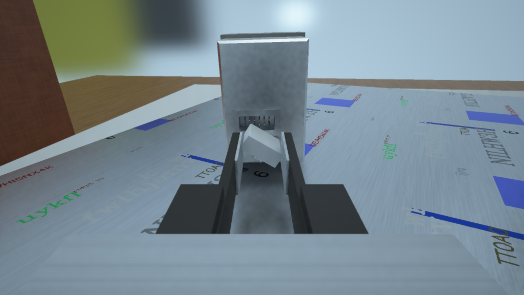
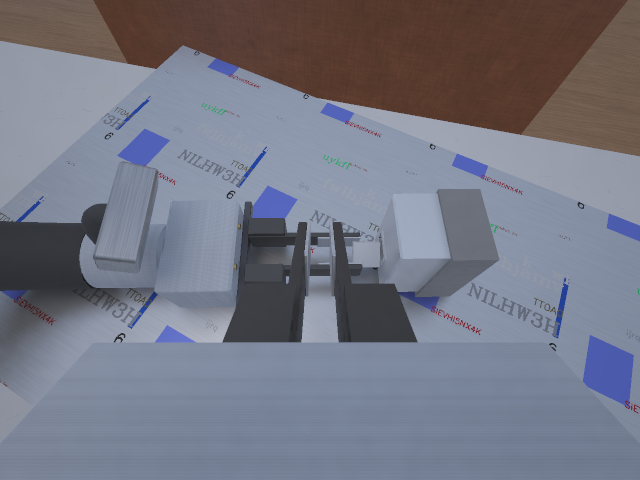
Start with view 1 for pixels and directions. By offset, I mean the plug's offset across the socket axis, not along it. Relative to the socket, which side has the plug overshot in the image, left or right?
Right
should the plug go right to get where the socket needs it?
no
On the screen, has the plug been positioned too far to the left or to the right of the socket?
It has been positioned too far to the right.
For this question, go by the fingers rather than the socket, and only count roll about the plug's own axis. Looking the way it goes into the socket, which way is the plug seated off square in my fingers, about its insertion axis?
Clockwise
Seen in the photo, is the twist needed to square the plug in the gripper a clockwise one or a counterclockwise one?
It's a counterclockwise twist.
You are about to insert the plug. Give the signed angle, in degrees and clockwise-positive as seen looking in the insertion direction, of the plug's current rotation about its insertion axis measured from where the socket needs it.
+33°
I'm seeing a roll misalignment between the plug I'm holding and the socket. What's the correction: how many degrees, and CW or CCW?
33° CCW
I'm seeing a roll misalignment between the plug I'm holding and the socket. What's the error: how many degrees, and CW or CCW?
33° CW
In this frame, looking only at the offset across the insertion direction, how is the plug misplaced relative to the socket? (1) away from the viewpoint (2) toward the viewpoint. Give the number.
1
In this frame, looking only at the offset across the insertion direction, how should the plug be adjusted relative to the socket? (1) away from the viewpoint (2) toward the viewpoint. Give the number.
2
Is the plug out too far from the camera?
Yes
